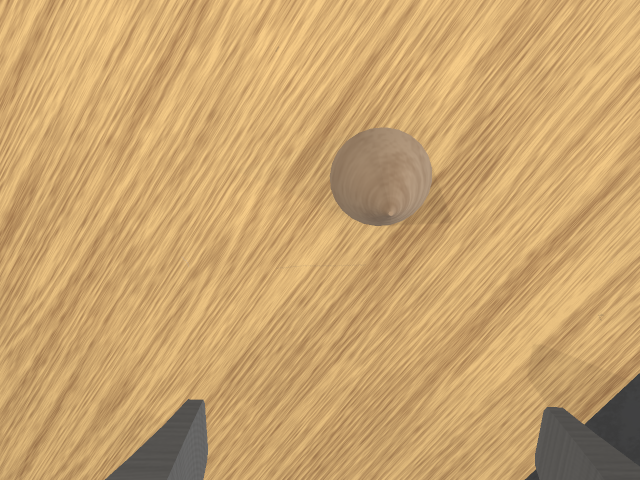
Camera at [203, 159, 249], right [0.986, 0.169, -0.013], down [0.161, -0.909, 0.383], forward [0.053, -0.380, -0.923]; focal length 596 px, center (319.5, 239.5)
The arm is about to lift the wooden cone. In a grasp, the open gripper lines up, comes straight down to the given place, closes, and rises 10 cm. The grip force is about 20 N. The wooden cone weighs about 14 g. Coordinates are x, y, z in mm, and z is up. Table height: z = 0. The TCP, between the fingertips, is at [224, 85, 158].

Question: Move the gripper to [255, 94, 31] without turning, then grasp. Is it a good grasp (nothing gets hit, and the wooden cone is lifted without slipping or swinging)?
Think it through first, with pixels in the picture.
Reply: Open fingertips: [352, 196] and [516, 200]
Their height above the table: 31 mm
Way in: clear.
The fingers overlap it by 13 mm from their tips.
Width at the pads: 14 mm
Once gripped, the pads press on it about 25° from head-on.
Weight: about 14 g
Center of mass: [383, 186], 1 mm horizontally from the middle of where it's gripped
The pads can hold that.
Answer: Yes

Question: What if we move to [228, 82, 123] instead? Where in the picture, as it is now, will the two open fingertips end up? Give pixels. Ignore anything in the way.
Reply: [249, 341] and [504, 346]

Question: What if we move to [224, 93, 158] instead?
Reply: [210, 393] and [552, 400]

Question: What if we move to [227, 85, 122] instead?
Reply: [246, 328] and [502, 333]
